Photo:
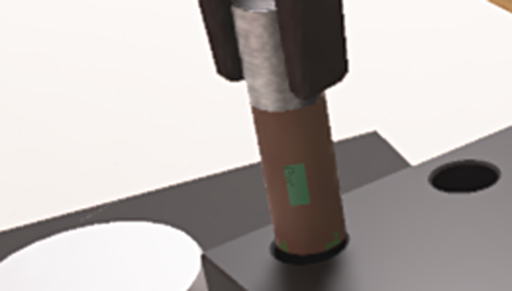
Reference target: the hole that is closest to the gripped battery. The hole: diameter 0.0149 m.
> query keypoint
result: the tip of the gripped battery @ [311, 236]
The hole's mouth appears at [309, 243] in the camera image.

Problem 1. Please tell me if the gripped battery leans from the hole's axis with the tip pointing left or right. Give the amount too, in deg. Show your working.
Tip at [311, 236]
30 mm back along its center line: [288, 99]
If it were straight, that would be at [286, 99]
The difference has a component of 1.6 px right
At about 5.4 px/mm, that's 1.6 / 5.4 = 0.3 mm
Its rear end leans asin(0.3 / 30) = 1° that way, so its tip points left
=> left, 1°

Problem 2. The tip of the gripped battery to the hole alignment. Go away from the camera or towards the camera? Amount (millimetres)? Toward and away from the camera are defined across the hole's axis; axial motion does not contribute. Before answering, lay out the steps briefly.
Tip at [311, 236], hole at [309, 243]
Gap along the axis ≈ 1.1 mm
Pushed straight in, it lands at [312, 241]
Its miss has a component of 1.3 px away from the camera
Scale that way ≈ 2.47 px/mm
Offset = 1.3 / 2.47 = 0.5 mm
=> towards, 0.5 mm

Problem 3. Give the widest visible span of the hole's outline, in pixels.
74 px

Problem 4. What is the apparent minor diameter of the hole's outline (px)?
36 px

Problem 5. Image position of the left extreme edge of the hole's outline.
[272, 250]

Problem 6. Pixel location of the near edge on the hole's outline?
[312, 262]

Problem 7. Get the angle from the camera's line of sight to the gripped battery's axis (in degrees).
60°

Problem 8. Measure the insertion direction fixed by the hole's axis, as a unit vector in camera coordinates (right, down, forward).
[0.08, 0.86, 0.51]

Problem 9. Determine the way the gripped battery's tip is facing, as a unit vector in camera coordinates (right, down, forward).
[0.07, 0.85, 0.52]

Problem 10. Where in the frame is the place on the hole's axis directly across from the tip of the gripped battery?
[308, 238]
